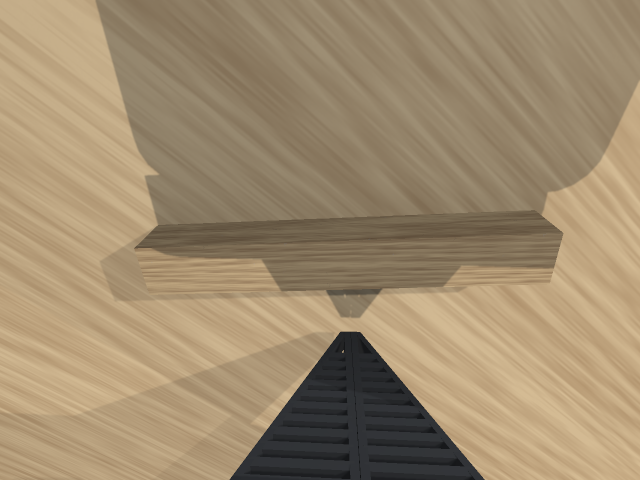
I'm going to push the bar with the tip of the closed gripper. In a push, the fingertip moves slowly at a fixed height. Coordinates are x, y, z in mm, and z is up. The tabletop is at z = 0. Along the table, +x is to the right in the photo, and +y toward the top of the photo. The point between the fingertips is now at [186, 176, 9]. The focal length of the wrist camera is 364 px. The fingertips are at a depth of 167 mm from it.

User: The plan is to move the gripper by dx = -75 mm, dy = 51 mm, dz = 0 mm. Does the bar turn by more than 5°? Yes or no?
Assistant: Yes

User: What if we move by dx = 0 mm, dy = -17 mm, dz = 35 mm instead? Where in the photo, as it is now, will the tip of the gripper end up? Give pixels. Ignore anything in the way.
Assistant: [350, 434]

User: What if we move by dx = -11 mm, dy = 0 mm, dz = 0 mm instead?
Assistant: [326, 337]

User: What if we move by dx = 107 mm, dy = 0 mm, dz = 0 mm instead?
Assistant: [589, 345]

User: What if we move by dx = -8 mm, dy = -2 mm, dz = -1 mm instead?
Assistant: [333, 340]

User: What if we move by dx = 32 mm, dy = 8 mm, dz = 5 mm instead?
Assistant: [425, 334]

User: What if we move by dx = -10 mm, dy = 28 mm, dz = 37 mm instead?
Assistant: [326, 352]
